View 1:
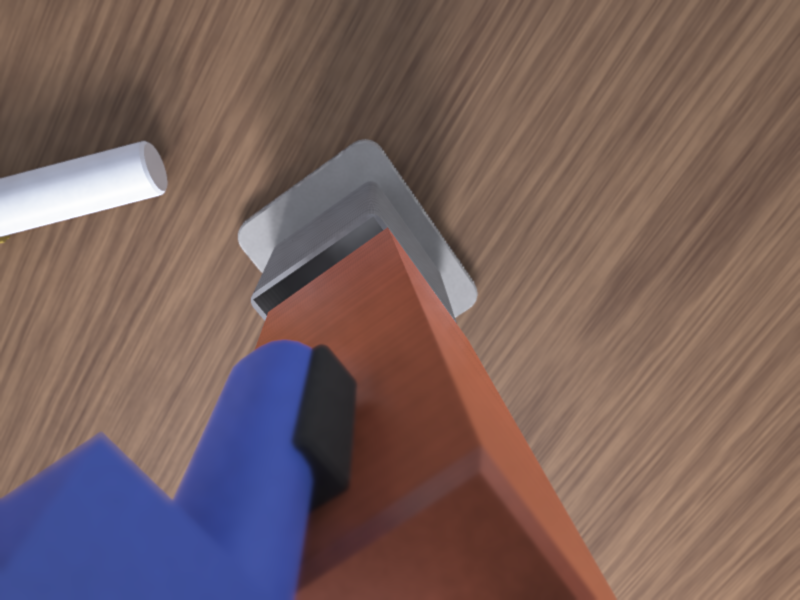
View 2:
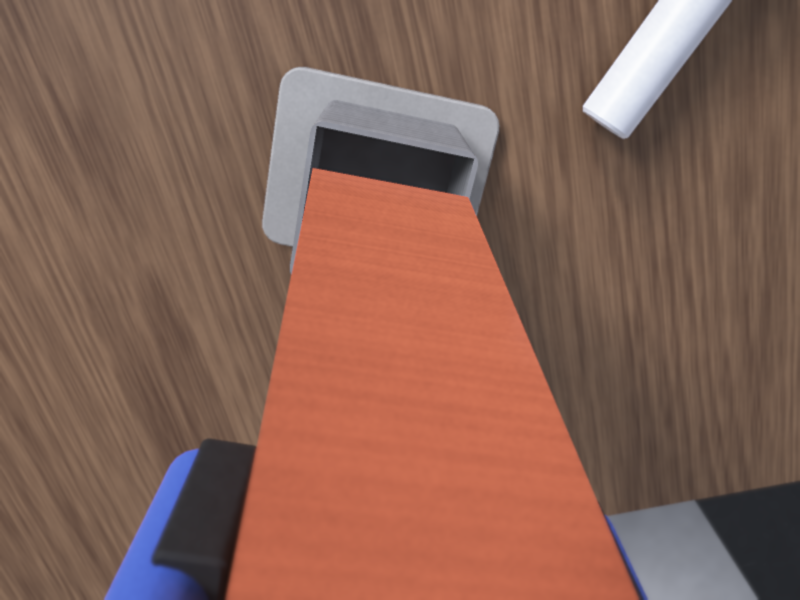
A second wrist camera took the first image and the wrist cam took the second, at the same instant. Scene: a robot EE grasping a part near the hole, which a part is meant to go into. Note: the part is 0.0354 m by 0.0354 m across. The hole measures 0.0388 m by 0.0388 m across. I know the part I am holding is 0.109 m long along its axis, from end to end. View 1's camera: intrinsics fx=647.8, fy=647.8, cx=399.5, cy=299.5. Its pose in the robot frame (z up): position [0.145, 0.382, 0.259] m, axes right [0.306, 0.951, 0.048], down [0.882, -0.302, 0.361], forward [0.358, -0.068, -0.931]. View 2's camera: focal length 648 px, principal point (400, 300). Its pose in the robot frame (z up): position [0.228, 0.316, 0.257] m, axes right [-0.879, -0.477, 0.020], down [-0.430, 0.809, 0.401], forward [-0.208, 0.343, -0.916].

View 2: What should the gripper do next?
Tilt the part's tail end 2° left and 5° toward the camera, pivoting on its tip. Shift the part 0.004 m toward the camera. Then push it straight in.
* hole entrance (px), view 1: (356, 315)
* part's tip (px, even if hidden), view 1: (370, 325)
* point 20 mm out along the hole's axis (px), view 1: (354, 347)
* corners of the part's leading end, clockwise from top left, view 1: (275, 311), (386, 233), (461, 338), (355, 410)
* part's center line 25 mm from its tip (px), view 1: (375, 361)
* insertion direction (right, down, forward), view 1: [-0.05, -0.36, 0.93]
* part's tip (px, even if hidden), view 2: (376, 251)
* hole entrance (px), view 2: (381, 218)
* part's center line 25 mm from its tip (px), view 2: (379, 303)
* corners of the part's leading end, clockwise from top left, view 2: (317, 172), (461, 199), (428, 320), (297, 300)
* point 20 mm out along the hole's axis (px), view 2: (380, 244)
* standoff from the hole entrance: 0.013 m
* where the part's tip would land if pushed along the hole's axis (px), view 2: (377, 235)
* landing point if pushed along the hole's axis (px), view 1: (370, 306)
